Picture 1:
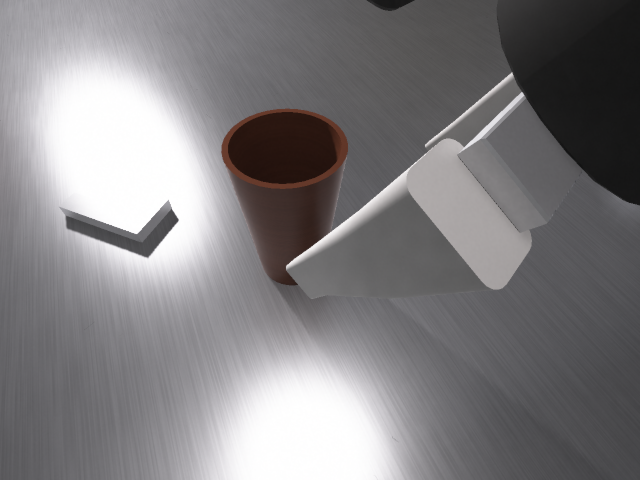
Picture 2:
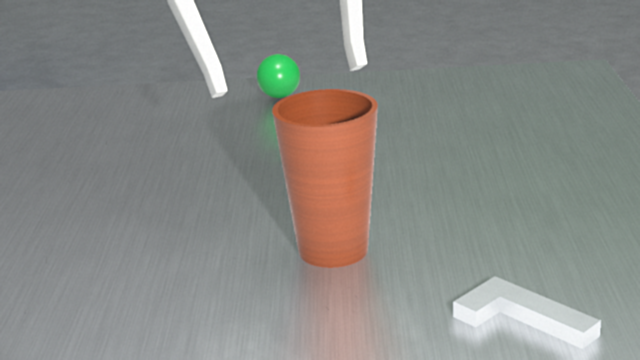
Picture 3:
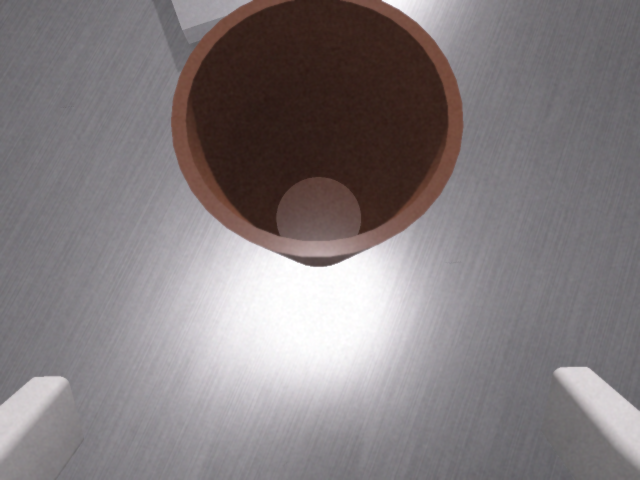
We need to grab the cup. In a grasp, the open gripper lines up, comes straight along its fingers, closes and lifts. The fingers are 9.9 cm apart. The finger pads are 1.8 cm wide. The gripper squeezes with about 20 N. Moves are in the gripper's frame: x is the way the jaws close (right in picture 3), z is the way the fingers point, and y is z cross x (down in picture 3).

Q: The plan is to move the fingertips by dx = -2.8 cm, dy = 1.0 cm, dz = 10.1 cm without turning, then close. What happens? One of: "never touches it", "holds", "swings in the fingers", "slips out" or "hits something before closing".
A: hits something before closing
